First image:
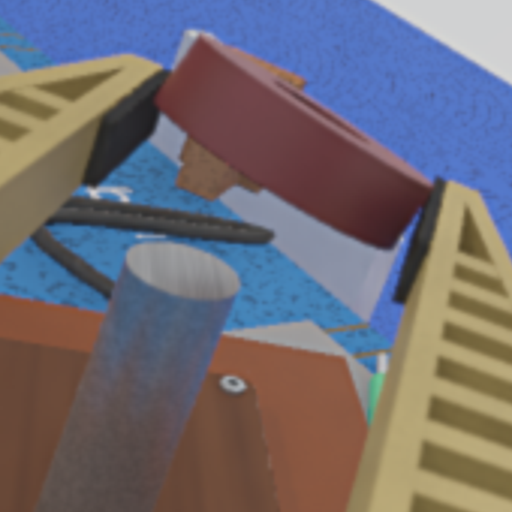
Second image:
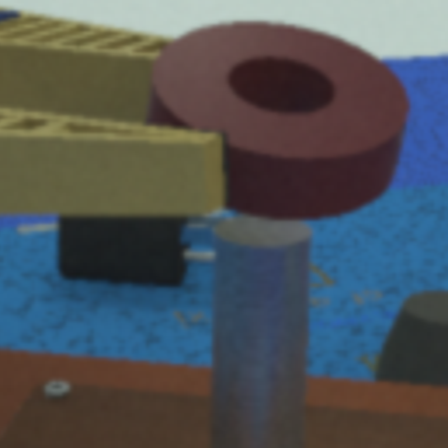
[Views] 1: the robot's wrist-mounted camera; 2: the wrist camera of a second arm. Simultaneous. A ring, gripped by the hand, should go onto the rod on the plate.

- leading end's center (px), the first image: (277, 175)
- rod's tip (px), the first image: (184, 270)
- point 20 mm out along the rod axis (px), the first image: (232, 141)
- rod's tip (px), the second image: (263, 230)
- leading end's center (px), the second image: (271, 145)
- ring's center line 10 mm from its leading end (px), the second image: (280, 89)
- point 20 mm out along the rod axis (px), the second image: (266, 107)
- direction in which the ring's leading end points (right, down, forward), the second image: [-0.14, 0.88, 0.46]
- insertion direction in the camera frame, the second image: [-0.03, 0.98, 0.18]
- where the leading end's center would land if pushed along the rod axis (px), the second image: (268, 247)
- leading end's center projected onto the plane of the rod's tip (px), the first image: (239, 274)

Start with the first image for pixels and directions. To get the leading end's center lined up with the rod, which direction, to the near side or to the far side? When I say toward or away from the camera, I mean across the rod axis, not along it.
near side

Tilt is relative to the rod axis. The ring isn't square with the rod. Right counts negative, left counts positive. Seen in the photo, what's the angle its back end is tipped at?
-13°

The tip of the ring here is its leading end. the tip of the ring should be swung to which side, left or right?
right

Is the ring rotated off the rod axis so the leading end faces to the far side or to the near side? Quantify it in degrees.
13° to the near side

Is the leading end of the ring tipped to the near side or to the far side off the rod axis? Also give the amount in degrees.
13° to the near side

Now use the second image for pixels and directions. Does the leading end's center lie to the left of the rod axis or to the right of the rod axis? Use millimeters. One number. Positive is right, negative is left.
0.9

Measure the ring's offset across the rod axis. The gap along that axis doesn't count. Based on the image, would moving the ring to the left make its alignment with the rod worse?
No
